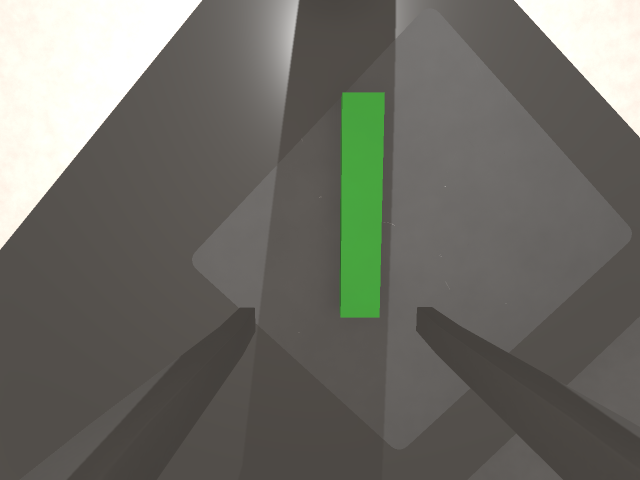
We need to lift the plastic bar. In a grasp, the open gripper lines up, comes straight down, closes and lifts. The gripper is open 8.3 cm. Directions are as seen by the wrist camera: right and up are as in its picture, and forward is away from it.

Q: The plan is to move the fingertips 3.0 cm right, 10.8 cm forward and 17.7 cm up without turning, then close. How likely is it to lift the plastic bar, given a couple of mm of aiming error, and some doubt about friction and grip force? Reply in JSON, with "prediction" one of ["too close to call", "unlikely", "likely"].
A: {"prediction": "likely"}
